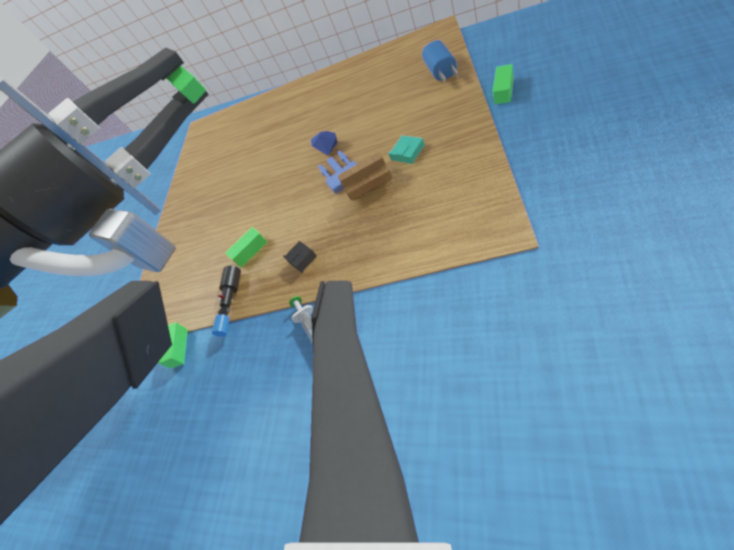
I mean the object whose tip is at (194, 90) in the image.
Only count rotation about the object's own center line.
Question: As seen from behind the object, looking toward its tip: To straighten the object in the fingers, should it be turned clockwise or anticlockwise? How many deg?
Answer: anticlockwise, 8°
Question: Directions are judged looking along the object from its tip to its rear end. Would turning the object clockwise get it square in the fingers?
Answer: yes
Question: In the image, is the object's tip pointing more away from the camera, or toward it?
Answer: toward
